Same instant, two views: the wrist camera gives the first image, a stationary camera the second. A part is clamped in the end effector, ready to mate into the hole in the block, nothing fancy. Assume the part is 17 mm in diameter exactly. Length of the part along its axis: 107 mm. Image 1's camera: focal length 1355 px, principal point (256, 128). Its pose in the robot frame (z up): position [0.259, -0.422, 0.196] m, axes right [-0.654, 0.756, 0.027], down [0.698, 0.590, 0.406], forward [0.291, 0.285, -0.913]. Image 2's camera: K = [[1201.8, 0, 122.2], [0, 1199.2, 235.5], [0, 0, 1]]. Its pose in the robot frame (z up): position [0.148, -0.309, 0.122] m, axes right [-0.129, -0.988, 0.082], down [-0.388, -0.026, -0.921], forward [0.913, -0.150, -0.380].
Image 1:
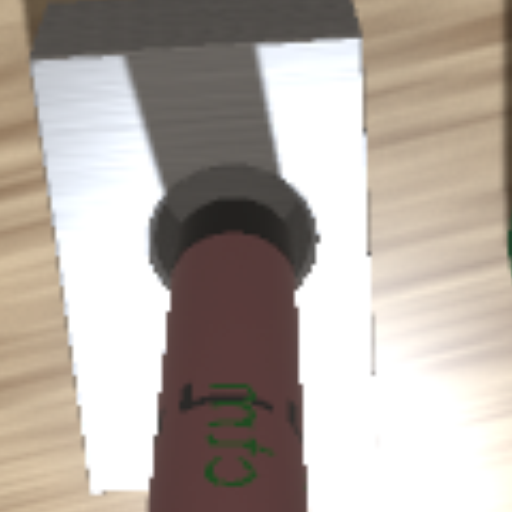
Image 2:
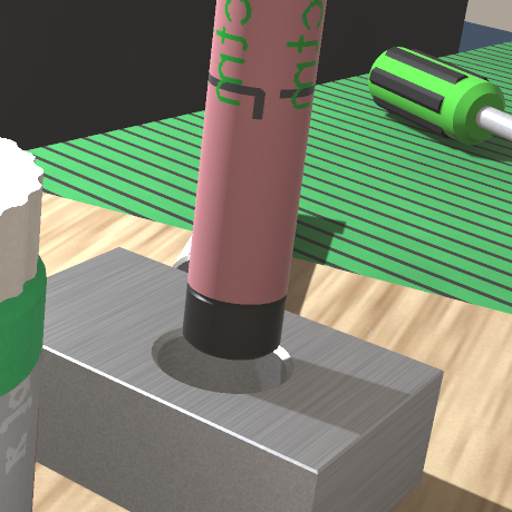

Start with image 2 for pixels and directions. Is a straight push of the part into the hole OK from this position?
Not yet. Tilt the part's rear end 2° nearer to the camera, pivoting on its leading end. Then guide it straight in.
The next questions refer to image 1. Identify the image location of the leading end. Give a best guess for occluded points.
(234, 247)
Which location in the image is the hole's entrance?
(232, 242)
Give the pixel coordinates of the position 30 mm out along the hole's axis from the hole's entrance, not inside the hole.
(235, 358)
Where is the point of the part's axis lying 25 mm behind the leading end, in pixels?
(231, 349)
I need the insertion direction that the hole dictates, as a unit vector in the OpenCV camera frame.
[-0.03, -0.41, 0.91]
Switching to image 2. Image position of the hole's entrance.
(222, 357)
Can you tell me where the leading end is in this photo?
(230, 340)
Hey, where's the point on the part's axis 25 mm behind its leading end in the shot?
(246, 205)
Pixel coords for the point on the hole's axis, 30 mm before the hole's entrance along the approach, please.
(243, 198)
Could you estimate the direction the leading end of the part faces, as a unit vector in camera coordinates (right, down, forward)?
[-0.08, 0.94, 0.34]
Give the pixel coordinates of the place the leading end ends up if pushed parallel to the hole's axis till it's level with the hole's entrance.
(227, 360)
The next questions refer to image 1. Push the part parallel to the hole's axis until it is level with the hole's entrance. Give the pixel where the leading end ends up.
(234, 233)
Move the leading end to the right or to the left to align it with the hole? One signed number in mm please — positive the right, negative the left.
-0.2
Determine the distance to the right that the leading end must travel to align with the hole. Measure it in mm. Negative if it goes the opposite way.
-0.2
